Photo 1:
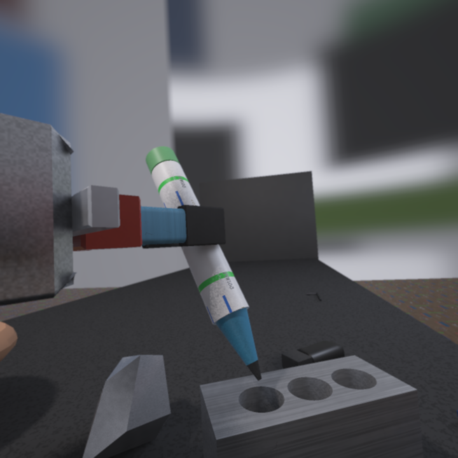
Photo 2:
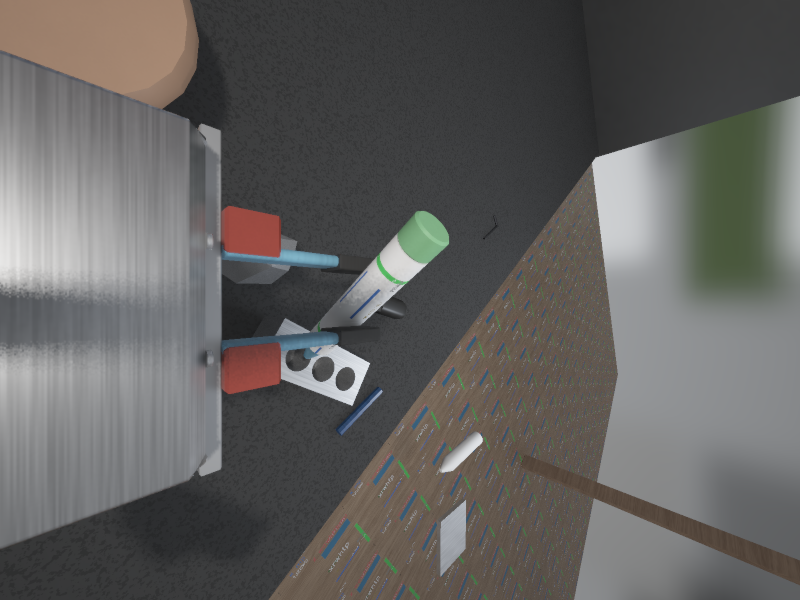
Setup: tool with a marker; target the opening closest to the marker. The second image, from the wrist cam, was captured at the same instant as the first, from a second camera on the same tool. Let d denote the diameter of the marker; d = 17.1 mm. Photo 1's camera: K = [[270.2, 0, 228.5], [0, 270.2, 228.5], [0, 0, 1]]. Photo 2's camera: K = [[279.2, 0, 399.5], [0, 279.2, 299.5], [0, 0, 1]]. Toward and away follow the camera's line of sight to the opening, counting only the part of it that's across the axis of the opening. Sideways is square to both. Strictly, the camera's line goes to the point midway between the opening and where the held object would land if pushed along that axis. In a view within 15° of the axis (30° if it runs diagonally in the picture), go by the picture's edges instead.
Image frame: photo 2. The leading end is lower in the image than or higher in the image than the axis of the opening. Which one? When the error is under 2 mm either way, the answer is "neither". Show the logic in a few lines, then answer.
Leading end at [303, 359], opening at [298, 357]
Gap along the axis ≈ 7.1 mm
Pushed straight in, it lands at [298, 357]
Its miss has a component of 0.1 px toward the bottom of the picture
Scale that way ≈ 1.58 px/mm
Offset = 0.1 / 1.58 = 0.1 mm
So: neither

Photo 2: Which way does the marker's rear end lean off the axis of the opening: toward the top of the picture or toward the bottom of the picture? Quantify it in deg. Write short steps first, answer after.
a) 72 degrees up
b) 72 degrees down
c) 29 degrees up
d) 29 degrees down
Leading end at [303, 359]
50 mm back along its center line: [339, 322]
If it were straight, that would be at [347, 374]
The difference has a component of 46.3 px toward the top of the picture
At about 1.94 px/mm, that's 46.3 / 1.94 = 23.9 mm
Its rear end leans asin(23.9 / 50) = 29° that way, so its leading end points toward the bottom of the picture
So: c

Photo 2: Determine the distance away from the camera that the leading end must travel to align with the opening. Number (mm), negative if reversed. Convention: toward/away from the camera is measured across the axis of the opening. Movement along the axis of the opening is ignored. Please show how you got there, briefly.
Photo 2: leading end at [303, 359], opening at [298, 357]
Photo 1: leading end at [259, 379], opening at [261, 398]
Let g be the gap along the axis, d the offset away from photo 2's camera, and s the offset downward in photo 2
s ≈ 0.0 mm
In photo 2 it looks 3.1 mm out along the axis: 0.45 g + 0.89 d = 3.1
In photo 1 it looks 6.2 mm out along the axis: 0.87 g + 0.2 d - 0.44 s = 6.2
Solving: g = 7.2 mm, d = -0.1 mm
So: +0.1
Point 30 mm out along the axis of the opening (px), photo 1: [256, 320]
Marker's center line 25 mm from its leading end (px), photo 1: [232, 319]
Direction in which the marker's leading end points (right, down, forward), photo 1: [0.42, 0.81, -0.42]
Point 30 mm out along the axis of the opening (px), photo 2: [321, 365]
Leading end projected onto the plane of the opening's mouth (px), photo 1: [261, 398]

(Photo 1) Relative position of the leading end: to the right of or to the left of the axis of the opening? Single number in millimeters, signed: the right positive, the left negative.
-0.1
